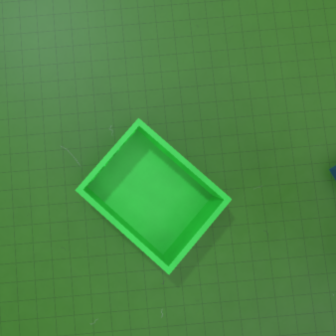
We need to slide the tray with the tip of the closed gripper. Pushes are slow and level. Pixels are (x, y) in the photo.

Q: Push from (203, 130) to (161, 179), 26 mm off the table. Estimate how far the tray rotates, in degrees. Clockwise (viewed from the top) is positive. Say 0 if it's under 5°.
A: 0
